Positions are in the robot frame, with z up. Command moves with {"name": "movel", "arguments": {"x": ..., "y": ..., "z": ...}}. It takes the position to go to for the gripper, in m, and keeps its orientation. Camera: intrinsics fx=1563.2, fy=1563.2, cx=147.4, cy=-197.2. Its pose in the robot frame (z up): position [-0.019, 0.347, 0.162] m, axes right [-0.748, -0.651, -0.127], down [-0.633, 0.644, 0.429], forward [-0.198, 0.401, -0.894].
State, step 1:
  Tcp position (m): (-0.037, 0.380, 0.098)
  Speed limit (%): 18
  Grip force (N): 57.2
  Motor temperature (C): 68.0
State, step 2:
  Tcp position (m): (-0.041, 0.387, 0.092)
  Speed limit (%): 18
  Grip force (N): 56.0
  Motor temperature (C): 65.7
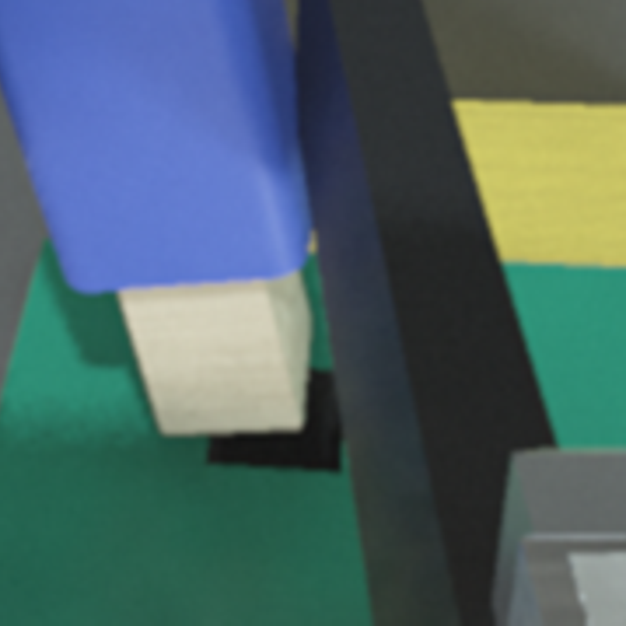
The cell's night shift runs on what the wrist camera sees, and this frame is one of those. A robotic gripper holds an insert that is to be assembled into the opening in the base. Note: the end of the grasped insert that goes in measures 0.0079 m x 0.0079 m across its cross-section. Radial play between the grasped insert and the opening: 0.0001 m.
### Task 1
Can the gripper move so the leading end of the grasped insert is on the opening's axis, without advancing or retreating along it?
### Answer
{"name": "movel", "arguments": {"x": -0.042, "y": 0.386, "z": 0.088}}
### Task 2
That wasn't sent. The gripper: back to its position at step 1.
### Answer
{"name": "movel", "arguments": {"x": -0.037, "y": 0.380, "z": 0.098}}
